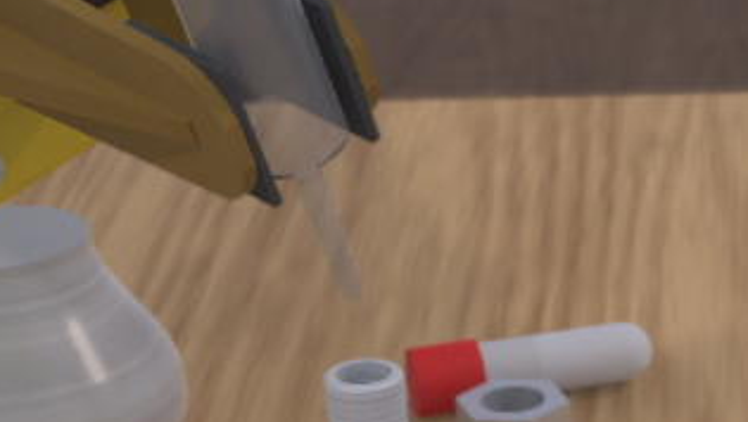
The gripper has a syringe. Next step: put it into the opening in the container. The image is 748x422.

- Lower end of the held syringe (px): (354, 292)
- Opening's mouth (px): (363, 372)
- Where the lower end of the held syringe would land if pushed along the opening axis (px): (362, 372)

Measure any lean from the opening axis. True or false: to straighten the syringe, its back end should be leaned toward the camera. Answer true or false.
false

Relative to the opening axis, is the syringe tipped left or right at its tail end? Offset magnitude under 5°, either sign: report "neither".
Left

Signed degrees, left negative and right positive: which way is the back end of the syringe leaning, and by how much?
-14°
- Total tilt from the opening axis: 18°
